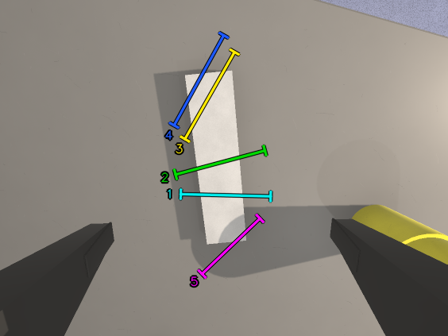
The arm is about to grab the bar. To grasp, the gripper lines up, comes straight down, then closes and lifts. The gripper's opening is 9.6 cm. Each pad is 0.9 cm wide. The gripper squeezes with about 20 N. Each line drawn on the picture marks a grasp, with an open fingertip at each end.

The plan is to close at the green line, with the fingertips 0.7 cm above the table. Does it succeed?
Yes
